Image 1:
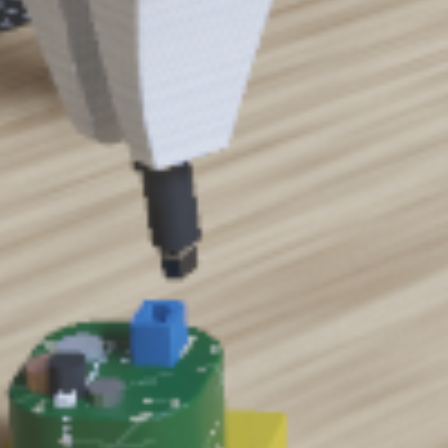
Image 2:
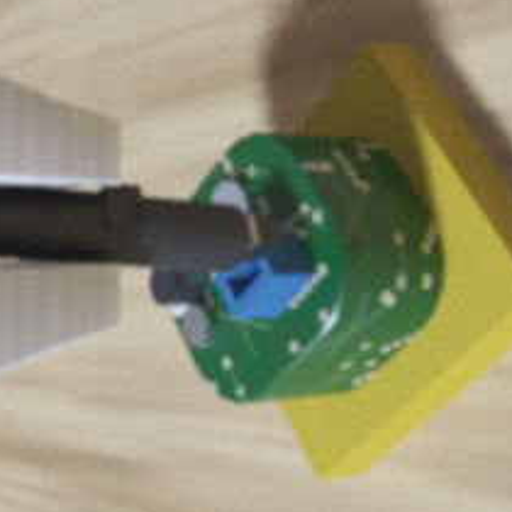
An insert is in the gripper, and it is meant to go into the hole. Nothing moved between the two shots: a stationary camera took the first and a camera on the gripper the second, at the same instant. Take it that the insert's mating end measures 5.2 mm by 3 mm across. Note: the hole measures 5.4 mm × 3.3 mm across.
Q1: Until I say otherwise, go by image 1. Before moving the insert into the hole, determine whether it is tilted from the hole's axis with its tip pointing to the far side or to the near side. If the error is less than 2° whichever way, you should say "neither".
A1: neither
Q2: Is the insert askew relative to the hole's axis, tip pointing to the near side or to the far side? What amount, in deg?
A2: near side, 1°
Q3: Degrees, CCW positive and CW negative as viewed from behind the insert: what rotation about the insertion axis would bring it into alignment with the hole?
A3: 14°
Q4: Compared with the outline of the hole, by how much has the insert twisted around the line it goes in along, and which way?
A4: Clockwise, 14°.
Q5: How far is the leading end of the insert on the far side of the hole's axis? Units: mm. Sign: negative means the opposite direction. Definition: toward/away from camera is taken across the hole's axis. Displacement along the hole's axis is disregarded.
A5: 7.4
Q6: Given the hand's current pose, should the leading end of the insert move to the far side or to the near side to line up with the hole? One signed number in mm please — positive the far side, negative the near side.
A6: -7.4
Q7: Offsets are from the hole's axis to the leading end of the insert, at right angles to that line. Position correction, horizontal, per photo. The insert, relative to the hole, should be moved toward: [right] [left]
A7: Left
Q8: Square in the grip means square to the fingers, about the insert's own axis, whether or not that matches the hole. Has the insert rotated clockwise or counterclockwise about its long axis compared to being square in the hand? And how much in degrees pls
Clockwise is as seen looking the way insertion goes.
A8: counterclockwise, 25°
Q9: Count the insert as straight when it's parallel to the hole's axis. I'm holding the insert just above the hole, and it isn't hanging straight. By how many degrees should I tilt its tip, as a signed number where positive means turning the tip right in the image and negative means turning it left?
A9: -5°
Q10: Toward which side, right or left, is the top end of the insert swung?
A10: left
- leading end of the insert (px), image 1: (181, 273)
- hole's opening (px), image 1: (158, 312)
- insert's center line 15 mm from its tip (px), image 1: (167, 177)
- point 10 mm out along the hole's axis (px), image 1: (154, 247)
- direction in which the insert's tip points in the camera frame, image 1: [0.12, 0.95, 0.28]
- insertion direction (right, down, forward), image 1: [0.03, 0.95, 0.30]
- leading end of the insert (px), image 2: (268, 241)
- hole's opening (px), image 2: (242, 275)
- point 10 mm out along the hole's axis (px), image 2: (170, 277)
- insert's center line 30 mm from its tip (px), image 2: (14, 221)
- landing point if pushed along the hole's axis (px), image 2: (286, 241)
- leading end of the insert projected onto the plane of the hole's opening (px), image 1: (182, 289)
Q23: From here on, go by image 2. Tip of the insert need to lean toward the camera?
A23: No
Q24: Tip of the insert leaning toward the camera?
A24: Yes
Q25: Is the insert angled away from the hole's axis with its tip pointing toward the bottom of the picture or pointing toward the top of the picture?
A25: down
